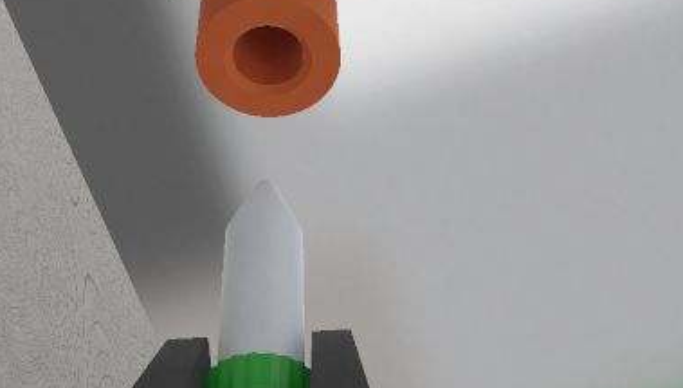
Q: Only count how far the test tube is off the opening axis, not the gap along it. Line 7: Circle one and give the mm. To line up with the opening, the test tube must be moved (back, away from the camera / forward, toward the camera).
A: Forward, toward the camera, 5 mm

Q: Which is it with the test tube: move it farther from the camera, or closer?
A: Move it closer to the camera, 5 mm.

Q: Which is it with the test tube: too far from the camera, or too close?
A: Too far from the camera, 5 mm.
